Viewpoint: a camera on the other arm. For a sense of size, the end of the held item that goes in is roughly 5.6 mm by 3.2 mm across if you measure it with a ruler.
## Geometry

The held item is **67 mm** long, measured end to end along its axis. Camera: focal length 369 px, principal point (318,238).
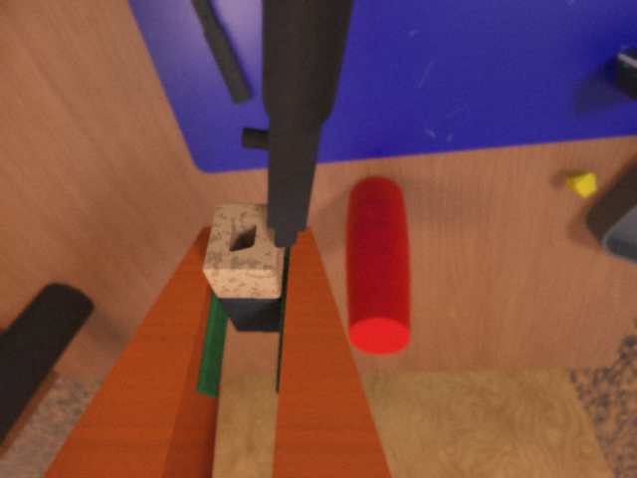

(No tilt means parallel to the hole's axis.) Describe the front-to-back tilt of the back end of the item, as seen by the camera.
Leaning toward the camera
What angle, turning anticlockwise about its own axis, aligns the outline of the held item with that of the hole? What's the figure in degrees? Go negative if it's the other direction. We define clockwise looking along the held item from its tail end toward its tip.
+2
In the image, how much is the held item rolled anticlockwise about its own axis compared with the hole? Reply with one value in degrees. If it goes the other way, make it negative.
-2
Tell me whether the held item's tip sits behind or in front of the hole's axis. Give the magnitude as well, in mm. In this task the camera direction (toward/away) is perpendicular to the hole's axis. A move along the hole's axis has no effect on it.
in front, 2.3 mm
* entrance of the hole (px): (243,234)
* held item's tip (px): (286,236)
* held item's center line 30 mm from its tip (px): (305,32)
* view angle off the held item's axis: 35 degrees
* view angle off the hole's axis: 37 degrees
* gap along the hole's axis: 0.3 mm
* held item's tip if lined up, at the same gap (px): (243,233)
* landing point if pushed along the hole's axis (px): (286,237)
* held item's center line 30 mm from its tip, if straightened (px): (254,29)
